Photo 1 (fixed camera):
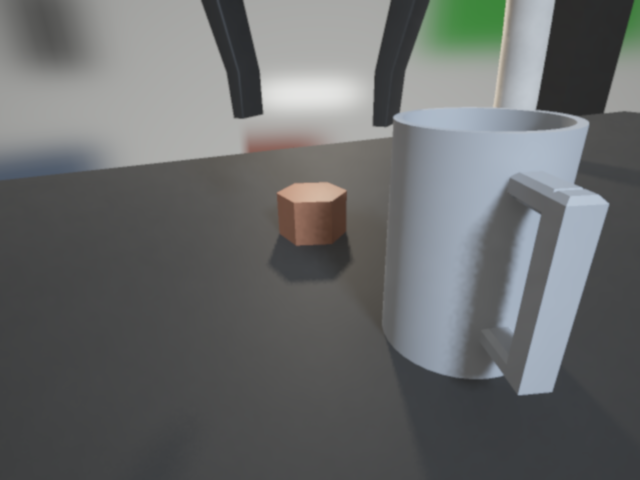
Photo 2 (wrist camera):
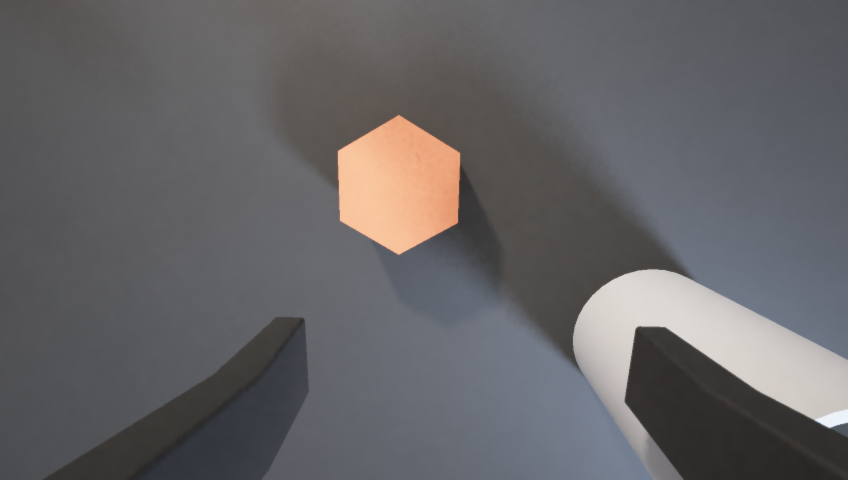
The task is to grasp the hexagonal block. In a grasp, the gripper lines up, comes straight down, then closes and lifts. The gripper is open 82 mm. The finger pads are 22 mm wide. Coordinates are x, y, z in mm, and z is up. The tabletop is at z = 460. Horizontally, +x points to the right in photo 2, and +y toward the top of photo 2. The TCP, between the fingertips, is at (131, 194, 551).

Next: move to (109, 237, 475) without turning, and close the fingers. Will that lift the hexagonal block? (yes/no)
yes

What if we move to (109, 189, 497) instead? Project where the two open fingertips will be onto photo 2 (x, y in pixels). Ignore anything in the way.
(293, 295) and (504, 301)

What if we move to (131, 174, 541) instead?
(321, 400) and (606, 409)

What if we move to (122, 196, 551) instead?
(270, 348) and (593, 357)
